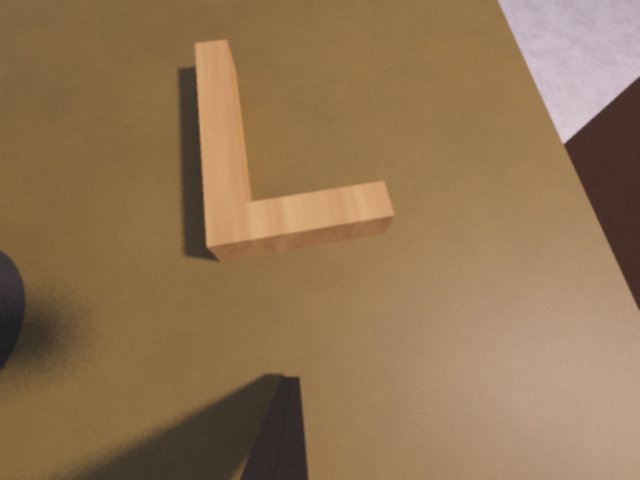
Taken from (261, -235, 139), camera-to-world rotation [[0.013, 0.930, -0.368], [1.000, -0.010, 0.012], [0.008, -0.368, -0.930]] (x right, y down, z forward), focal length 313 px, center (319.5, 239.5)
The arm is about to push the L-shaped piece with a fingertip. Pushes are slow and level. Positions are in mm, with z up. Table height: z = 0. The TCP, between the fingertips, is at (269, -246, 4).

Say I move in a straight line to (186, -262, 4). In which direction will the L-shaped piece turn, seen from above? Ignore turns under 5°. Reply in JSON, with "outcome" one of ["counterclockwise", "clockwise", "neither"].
{"outcome": "neither"}

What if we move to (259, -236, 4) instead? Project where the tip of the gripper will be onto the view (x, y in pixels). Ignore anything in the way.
(315, 357)
